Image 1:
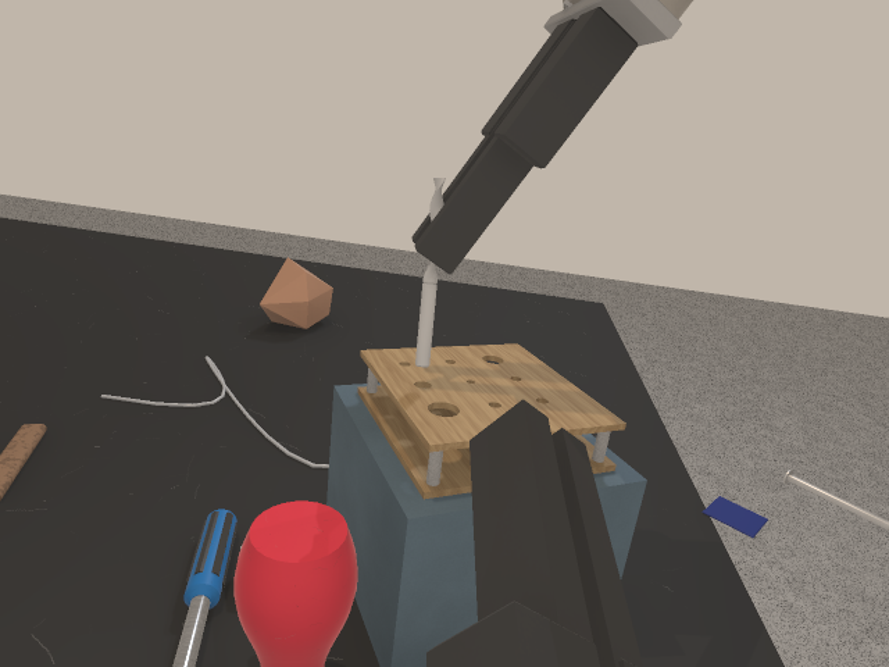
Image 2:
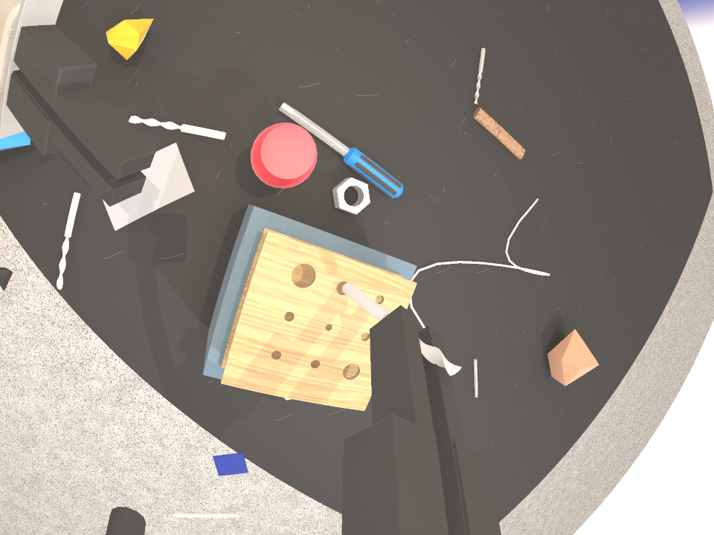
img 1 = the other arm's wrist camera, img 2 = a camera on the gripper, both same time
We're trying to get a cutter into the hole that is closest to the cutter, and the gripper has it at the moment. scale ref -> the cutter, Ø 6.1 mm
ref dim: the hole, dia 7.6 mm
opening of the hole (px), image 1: [422, 385]
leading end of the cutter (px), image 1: [422, 366]
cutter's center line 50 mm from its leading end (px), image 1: [433, 247]
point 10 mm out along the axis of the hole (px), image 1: [425, 363]
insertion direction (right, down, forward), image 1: [-0.12, 0.94, 0.33]
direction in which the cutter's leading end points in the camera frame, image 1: [-0.09, 0.99, 0.07]
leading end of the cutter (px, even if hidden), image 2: [346, 287]
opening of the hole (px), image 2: [343, 288]
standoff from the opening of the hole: 10 mm
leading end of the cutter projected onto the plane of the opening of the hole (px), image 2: [341, 283]
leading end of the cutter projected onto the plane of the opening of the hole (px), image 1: [419, 387]
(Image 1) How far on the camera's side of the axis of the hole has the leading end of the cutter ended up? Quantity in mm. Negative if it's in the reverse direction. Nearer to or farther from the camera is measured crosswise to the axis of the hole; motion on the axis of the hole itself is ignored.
3
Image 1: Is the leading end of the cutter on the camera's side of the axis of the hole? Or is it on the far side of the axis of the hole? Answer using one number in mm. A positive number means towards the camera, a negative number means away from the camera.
3
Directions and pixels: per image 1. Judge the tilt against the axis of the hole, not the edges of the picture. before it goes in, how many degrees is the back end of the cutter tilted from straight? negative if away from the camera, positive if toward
-15°
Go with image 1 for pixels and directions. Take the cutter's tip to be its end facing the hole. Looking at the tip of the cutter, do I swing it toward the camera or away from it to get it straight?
Away
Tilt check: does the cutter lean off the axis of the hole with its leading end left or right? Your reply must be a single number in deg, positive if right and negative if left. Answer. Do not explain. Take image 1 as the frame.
1
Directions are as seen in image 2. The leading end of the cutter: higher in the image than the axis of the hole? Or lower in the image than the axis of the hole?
higher
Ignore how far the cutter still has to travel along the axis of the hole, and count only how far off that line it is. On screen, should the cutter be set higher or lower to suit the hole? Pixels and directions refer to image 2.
lower
